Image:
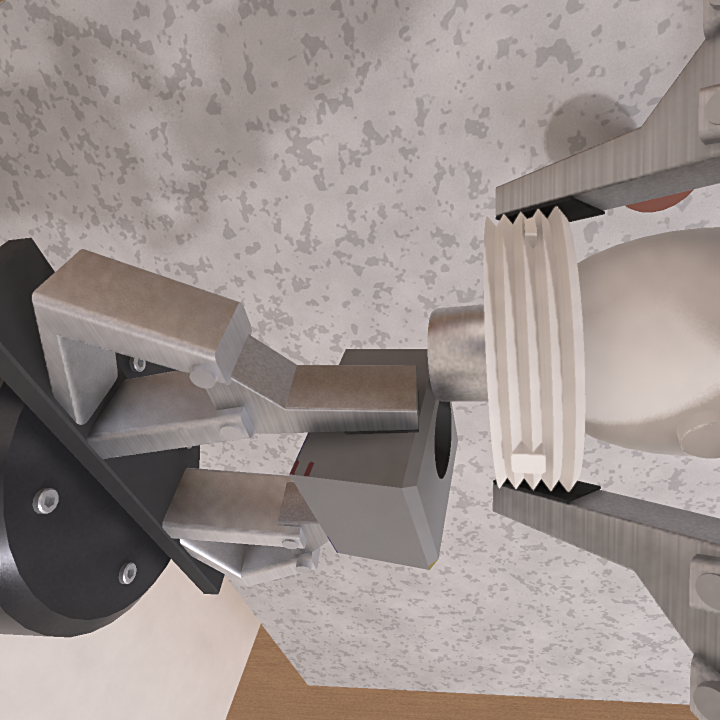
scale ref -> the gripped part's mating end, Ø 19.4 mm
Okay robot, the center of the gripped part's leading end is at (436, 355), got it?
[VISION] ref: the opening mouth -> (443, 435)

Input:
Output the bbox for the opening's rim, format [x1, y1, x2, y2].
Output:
[434, 392, 451, 479]
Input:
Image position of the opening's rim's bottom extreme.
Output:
(442, 478)
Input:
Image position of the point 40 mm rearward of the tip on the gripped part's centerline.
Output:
(660, 344)
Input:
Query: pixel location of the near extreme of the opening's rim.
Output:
(434, 438)
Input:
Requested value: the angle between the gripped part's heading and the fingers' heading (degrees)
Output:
32 degrees
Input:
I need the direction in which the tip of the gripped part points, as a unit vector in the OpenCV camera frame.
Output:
[-0.94, 0.04, 0.34]
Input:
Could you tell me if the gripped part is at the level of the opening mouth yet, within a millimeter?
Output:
Yes
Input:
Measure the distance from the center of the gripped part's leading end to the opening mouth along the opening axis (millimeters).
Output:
1 mm
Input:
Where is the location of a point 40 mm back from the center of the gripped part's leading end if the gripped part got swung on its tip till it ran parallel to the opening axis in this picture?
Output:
(663, 356)
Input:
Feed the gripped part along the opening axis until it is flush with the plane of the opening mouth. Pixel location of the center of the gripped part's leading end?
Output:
(432, 355)
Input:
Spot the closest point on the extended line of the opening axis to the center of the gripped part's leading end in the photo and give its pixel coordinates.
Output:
(447, 435)
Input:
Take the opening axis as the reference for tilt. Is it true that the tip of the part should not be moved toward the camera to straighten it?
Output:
Yes
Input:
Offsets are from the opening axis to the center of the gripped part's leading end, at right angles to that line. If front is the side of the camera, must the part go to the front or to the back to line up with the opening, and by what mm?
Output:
To the back, 14 mm.
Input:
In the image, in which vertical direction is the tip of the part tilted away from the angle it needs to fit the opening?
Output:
Down
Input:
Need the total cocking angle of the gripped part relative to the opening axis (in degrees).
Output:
4 degrees
